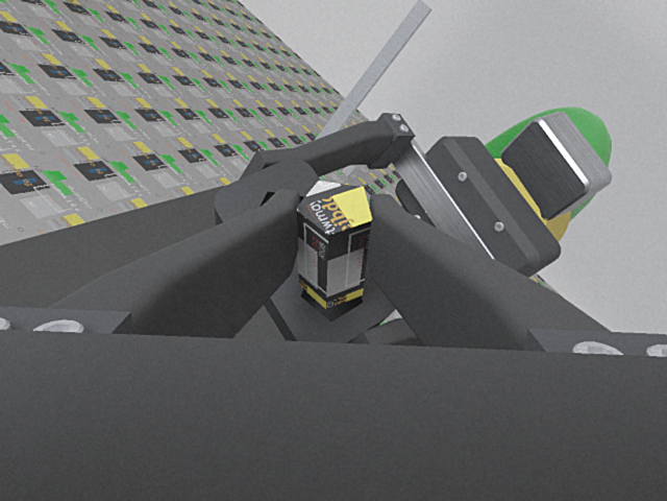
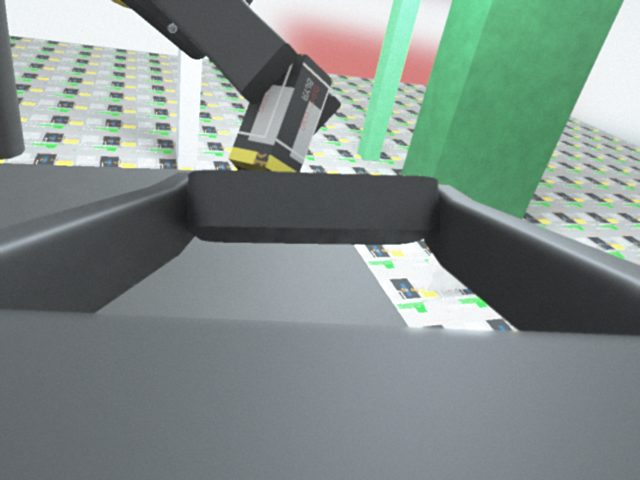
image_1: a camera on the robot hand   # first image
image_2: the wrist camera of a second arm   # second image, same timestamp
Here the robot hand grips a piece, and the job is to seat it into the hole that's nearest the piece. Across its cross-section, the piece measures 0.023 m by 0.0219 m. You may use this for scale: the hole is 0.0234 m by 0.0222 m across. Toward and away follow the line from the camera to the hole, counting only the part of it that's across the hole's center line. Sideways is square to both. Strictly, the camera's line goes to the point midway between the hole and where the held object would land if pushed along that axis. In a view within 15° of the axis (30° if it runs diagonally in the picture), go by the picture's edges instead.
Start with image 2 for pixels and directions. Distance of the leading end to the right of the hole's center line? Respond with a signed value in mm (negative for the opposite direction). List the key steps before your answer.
Leading end at (261, 174), hole at (255, 187)
Gap along the axis ≈ 4.7 mm
Pushed straight in, it lands at (260, 188)
Its miss has a component of 5.7 px to the right
Scale that way ≈ 3.08 px/mm
Offset = 5.7 / 3.08 = 1.9 mm
Final answer: +1.9

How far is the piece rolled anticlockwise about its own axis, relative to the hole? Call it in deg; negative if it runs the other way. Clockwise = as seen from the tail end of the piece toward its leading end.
-10

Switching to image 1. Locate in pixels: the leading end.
(332, 281)

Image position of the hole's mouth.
(332, 289)

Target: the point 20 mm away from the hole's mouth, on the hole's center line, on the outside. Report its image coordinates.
(344, 270)

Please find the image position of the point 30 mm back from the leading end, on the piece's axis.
(334, 224)

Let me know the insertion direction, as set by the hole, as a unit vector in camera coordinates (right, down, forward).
[-0.20, 0.40, 0.90]

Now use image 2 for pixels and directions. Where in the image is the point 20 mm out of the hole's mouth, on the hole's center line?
(256, 128)

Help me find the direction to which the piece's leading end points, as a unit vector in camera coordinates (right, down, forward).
[-0.32, 0.94, -0.12]

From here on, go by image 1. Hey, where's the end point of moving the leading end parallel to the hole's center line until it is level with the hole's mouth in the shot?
(329, 285)

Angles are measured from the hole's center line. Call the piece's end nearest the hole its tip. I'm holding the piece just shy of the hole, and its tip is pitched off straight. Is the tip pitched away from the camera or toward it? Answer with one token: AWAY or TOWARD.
TOWARD

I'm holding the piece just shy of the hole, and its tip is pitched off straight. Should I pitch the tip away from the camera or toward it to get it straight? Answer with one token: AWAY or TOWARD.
AWAY
